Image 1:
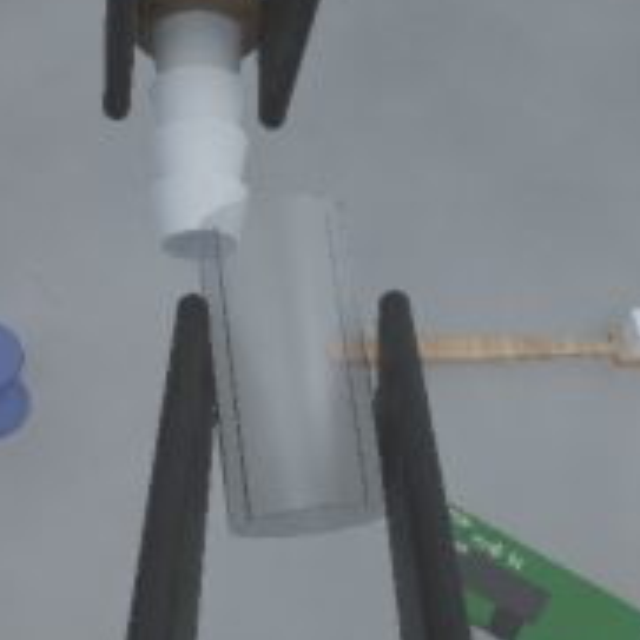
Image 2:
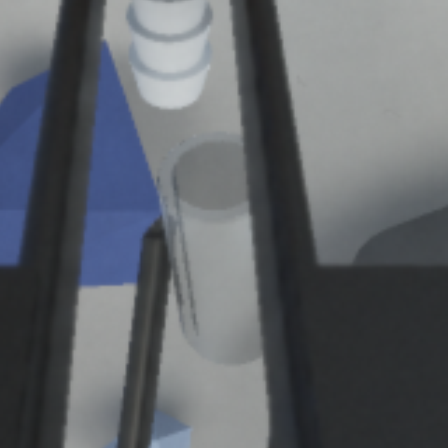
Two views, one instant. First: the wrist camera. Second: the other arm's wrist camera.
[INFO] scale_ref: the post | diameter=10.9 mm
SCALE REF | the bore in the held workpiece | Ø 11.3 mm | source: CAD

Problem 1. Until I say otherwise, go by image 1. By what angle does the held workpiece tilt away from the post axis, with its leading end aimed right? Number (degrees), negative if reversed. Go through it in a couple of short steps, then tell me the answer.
Leading end at [270, 225]
20 mm back along its center line: [296, 420]
If it were straight, that would be at [276, 421]
The difference has a component of 19.6 px right
At about 10.61 px/mm, that's 19.6 / 10.61 = 1.8 mm
Its back end leans asin(1.8 / 20) = 5° that way, so its leading end points left
Answer: -5
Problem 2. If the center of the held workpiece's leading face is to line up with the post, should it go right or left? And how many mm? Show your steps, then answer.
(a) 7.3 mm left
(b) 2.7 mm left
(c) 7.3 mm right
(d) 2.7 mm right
Leading end at [270, 225], post at [200, 245]
Gap along the axis ≈ 3.0 mm
Pushed straight on, it lands at [270, 197]
Its miss has a component of 70.6 px right
Scale that way ≈ 9.64 px/mm
Offset = 70.6 / 9.64 = 7.3 mm
Answer: a
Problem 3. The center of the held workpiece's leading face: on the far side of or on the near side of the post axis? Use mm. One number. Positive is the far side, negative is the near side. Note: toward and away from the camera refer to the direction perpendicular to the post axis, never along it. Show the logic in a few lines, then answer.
Image 1: leading end at [270, 225], post at [200, 245]
Image 2: leading end at [216, 174], post at [170, 85]
Let g be the gap along the axis, d the offset away from image 1's camera, and s the offset to the right in image 1
s ≈ 7.3 mm
In image 1 it looks -1.9 mm out along the axis: 0.92 g + 0.39 d - 0.01 s = -1.9
In image 2 it looks 11.0 mm out along the axis: 0.72 g - 0.69 d + 0.1 s = 11.0
Solving: g = 3.0 mm, d = -11.8 mm
Answer: -11.8
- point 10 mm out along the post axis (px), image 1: [201, 333]
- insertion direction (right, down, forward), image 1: [-0.03, -0.96, 0.27]
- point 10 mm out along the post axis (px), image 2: [171, 137]
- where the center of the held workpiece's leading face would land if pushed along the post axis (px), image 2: [217, 157]
